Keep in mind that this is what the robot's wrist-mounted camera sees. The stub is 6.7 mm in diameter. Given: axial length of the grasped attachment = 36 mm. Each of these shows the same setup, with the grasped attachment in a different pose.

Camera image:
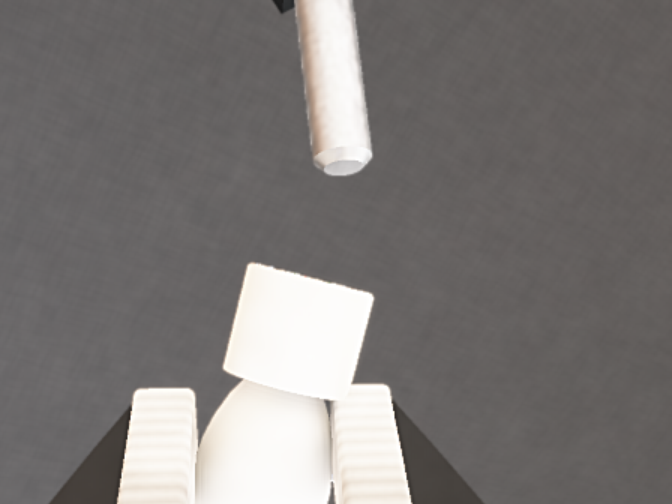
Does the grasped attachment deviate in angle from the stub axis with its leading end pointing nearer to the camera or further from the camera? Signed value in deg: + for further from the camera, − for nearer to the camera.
-16
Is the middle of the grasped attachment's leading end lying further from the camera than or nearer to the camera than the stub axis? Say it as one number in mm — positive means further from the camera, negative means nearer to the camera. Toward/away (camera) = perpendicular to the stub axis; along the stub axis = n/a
-0.7
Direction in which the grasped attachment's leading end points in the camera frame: [0.25, -0.96, -0.13]

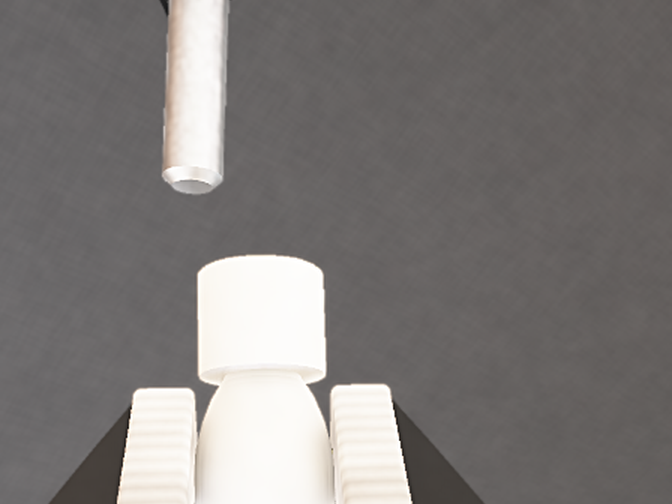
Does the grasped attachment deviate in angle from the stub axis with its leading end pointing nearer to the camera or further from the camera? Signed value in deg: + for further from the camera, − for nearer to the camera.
1
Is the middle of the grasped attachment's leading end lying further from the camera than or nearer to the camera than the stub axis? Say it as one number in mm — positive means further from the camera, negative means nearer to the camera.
3.0
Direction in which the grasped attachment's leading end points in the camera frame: [-0.04, -0.99, 0.15]

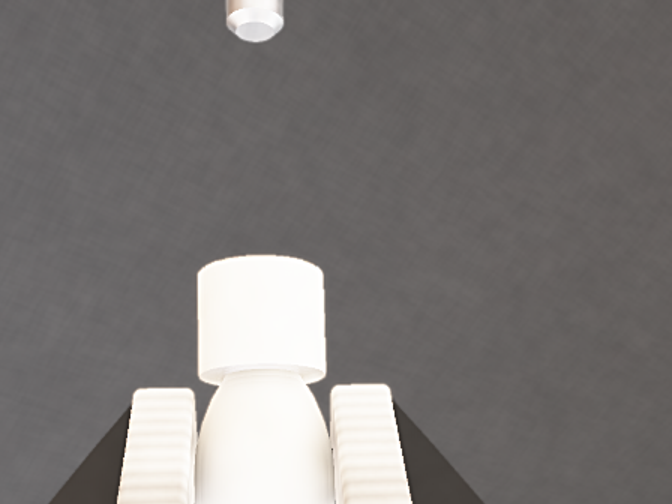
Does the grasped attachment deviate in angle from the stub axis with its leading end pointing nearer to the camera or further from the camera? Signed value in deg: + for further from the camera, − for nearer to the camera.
0
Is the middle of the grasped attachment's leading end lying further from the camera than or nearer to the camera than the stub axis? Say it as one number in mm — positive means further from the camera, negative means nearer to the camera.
0.0
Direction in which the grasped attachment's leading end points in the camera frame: [-0.04, -0.99, 0.15]

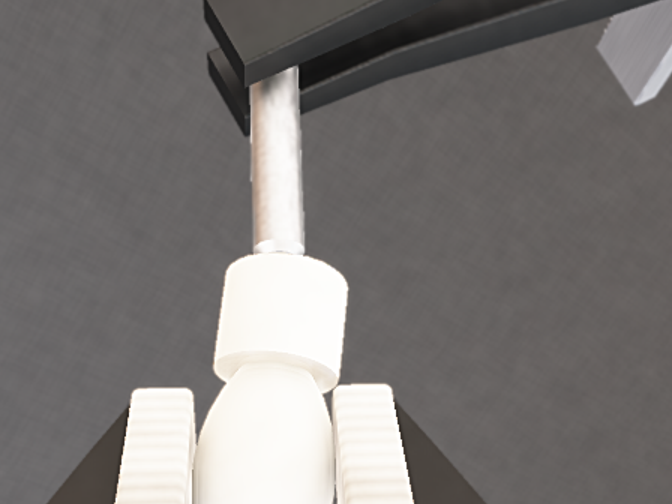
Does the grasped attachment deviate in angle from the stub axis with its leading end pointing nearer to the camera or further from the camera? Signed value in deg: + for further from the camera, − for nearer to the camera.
1
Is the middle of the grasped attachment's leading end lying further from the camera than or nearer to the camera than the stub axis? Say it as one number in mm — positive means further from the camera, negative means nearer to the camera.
-11.1
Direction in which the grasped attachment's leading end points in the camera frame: [0.08, -0.94, 0.32]

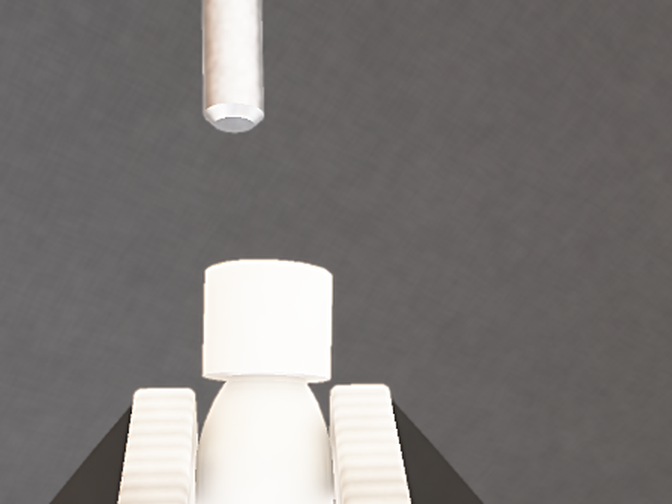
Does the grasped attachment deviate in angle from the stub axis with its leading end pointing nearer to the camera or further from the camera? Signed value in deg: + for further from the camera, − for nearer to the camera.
-3
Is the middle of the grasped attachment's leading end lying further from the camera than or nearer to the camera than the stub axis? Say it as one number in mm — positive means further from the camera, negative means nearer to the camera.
2.3
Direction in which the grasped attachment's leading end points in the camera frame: [0.02, -1.00, 0.05]

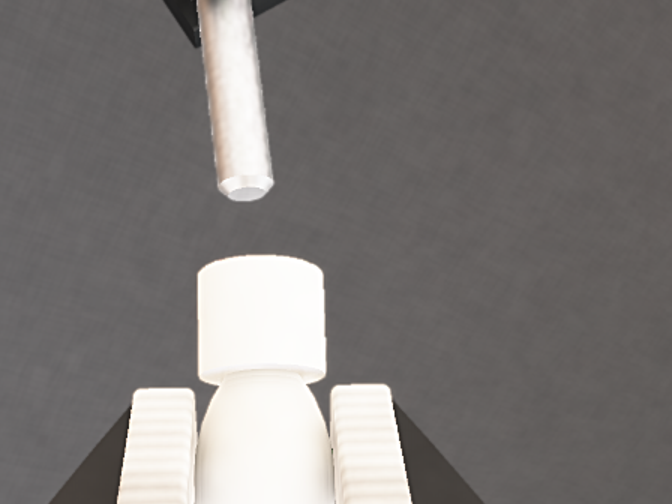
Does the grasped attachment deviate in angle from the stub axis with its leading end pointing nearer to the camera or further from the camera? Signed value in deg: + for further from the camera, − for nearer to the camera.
0
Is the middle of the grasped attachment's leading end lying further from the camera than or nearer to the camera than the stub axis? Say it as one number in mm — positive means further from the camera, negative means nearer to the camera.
-5.3
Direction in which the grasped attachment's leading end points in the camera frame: [-0.04, -0.99, 0.15]
